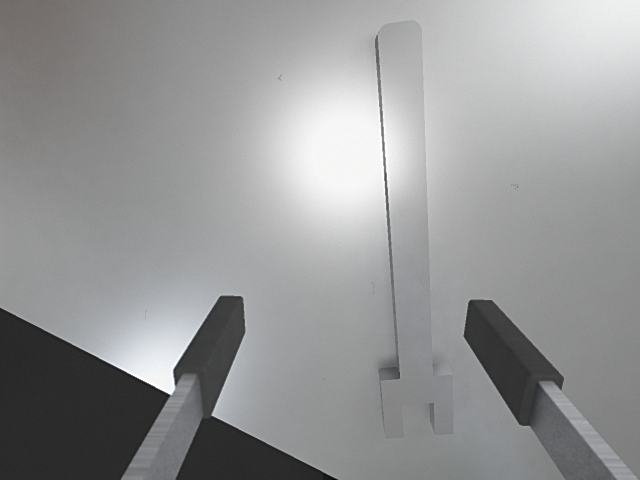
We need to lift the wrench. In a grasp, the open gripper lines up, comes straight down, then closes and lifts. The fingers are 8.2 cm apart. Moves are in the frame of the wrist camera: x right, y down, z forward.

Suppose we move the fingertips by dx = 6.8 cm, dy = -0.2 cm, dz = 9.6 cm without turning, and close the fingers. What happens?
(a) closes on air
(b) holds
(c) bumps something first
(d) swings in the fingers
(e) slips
b
